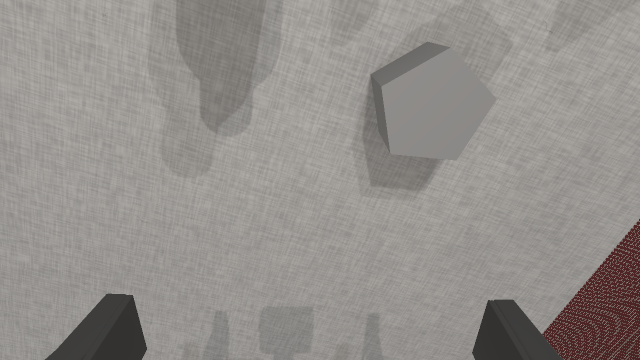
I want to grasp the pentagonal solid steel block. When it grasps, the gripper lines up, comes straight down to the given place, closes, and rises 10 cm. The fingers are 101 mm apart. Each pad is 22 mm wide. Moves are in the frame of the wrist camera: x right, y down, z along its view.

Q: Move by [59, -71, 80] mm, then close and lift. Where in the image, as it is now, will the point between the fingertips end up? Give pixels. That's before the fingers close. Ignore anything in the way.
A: [427, 127]

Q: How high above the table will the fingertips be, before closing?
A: 29 mm

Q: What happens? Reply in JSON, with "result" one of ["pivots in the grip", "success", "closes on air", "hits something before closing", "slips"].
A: {"result": "success"}

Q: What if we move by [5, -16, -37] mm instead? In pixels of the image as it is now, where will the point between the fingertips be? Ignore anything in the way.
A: [330, 321]

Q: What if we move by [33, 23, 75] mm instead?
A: [380, 308]
